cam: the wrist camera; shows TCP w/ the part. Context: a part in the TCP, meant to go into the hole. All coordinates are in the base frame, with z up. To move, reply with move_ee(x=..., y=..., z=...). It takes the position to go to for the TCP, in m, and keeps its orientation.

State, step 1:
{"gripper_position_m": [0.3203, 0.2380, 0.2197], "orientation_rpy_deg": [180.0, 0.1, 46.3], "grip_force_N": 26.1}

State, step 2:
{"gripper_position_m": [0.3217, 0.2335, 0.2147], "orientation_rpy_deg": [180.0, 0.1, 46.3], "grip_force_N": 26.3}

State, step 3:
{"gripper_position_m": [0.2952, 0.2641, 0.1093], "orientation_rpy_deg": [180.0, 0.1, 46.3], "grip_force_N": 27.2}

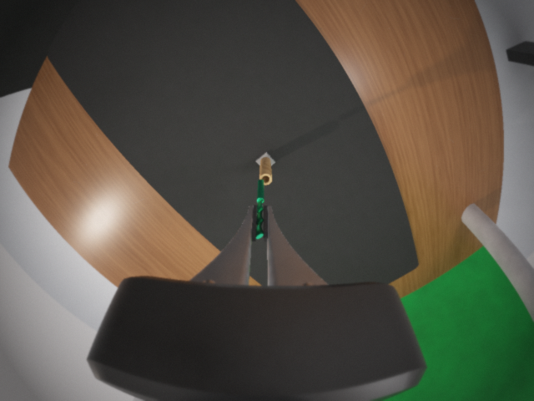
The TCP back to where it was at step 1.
move_ee(x=0.3203, y=0.2380, z=0.2197)
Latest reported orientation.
[180.0, 0.1, 46.3]
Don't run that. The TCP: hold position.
move_ee(x=0.2952, y=0.2641, z=0.1093)
